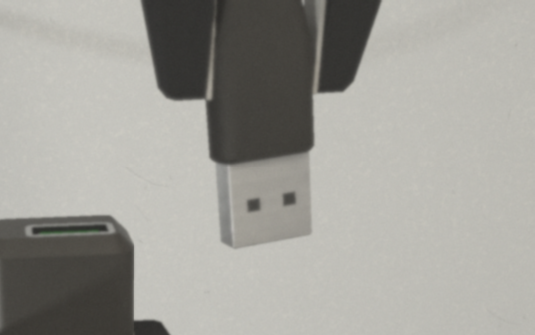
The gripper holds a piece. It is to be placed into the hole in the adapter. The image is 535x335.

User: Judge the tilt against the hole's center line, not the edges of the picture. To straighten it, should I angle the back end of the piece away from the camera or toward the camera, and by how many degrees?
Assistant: Toward the camera, 3 degrees

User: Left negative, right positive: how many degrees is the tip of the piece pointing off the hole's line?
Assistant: 7°

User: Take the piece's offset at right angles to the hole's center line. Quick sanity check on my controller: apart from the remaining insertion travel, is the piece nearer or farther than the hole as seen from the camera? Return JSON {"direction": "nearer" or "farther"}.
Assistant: {"direction": "nearer"}

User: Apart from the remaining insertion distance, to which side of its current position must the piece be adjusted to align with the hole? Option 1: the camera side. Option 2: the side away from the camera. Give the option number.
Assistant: 2

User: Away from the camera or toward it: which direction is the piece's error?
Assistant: Toward the camera.

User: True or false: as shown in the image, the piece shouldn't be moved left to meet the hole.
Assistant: False
